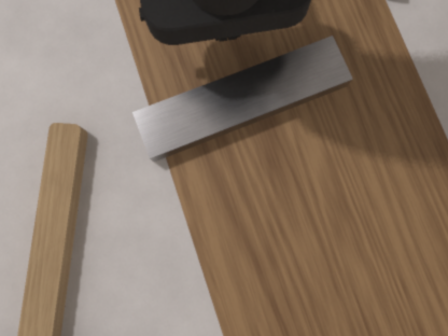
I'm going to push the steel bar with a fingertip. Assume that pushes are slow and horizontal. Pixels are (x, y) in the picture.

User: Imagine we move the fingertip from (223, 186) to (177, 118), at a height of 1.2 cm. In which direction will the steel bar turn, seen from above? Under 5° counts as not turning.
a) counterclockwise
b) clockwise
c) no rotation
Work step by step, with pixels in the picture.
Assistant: In the picture, it goes mostly up.
The center of mass is at (243, 99).
The push's line passes left of the center of mass.
Pushing up, left of the center of mass, turns it clockwise.
Answer: b
